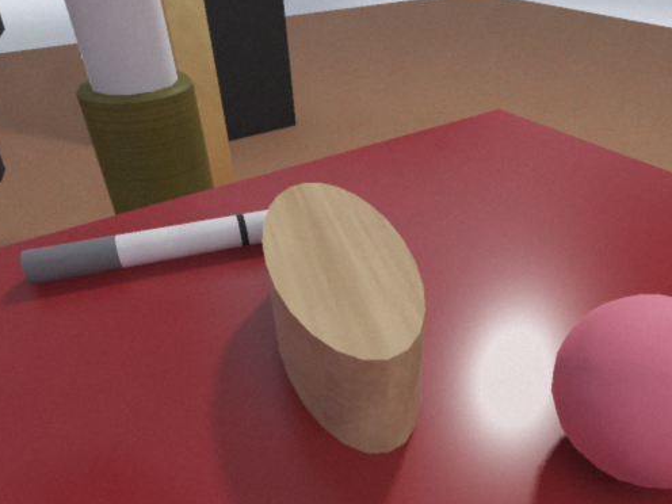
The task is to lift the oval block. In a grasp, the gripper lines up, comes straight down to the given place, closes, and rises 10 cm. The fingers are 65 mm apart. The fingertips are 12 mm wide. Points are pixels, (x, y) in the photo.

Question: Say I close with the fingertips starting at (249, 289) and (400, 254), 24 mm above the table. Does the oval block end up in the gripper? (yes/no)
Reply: yes
